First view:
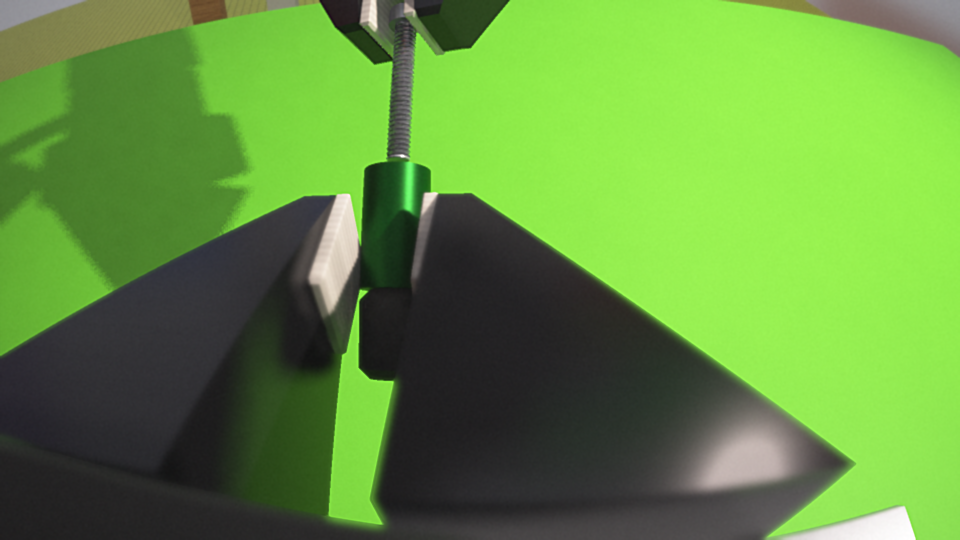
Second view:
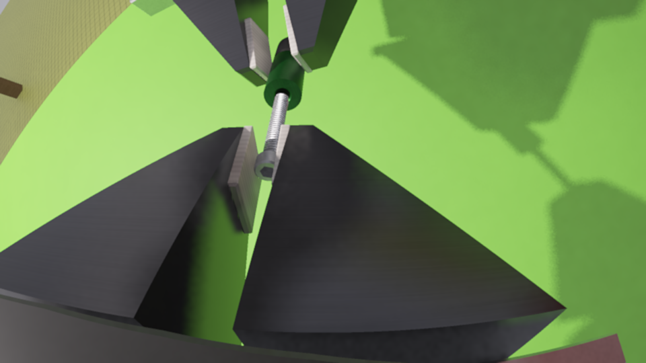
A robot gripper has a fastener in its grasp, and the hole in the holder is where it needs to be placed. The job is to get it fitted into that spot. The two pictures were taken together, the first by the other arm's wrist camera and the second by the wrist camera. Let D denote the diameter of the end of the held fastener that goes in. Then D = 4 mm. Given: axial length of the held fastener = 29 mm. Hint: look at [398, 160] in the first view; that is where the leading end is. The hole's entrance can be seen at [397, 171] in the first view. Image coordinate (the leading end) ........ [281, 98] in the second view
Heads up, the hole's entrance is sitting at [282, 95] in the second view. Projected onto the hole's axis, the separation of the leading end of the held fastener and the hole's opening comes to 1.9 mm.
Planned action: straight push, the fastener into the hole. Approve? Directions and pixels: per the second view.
Yes. It's lined up and straight, so guide it straight in.
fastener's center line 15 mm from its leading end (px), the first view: [402, 78]
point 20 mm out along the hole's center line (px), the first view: [403, 62]
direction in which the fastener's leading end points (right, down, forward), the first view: [0.00, 0.99, -0.13]
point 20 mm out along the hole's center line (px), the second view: [273, 139]
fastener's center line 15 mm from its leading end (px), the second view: [275, 131]
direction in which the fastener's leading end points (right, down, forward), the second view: [0.01, -0.70, 0.71]
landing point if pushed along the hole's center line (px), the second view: [282, 95]
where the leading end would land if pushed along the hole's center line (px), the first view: [397, 171]
